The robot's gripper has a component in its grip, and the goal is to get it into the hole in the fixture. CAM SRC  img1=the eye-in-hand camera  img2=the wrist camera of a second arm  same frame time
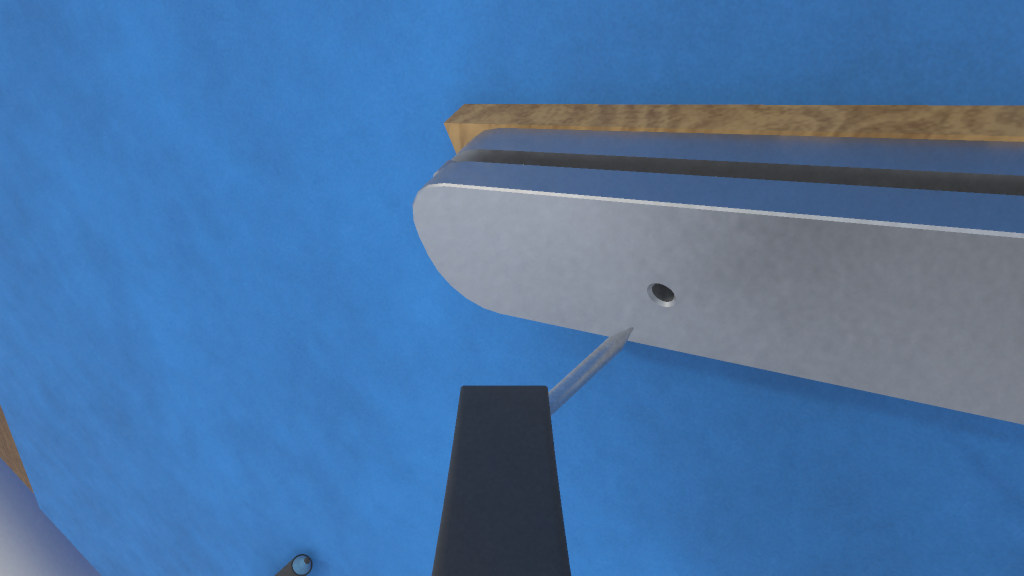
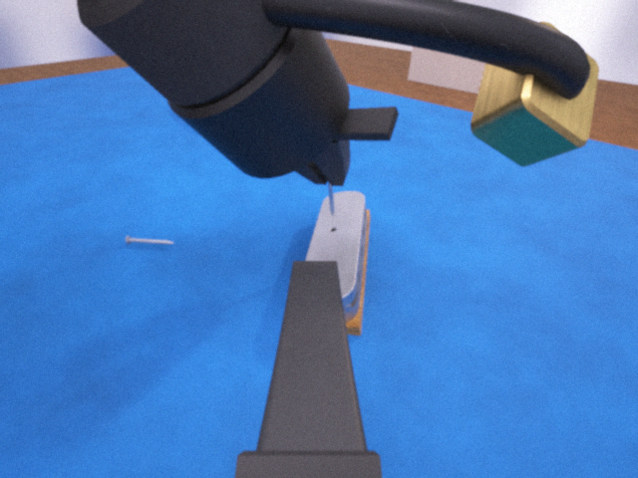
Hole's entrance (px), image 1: (661, 295)
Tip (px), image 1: (632, 327)
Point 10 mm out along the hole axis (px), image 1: (635, 335)
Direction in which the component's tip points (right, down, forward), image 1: [0.70, -0.56, 0.44]
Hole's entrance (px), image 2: (333, 229)
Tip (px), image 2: (332, 217)
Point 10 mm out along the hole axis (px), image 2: (330, 217)
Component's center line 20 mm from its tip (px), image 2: (330, 188)
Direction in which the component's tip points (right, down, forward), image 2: [0.10, 0.92, 0.39]
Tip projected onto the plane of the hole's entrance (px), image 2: (335, 229)
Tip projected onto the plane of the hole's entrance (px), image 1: (658, 288)

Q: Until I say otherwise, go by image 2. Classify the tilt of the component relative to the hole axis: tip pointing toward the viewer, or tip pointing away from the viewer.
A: Toward

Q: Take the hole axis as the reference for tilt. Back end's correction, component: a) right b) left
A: b

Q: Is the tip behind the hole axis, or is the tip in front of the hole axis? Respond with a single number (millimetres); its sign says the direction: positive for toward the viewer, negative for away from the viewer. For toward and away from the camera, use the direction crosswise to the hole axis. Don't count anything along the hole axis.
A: 0.2

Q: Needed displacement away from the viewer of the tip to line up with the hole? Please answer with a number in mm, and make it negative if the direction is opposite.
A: 0.2

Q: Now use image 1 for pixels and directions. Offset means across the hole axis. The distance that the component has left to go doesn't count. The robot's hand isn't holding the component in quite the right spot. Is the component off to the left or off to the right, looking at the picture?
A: It's off to the left.

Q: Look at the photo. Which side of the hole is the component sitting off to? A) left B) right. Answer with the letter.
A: A
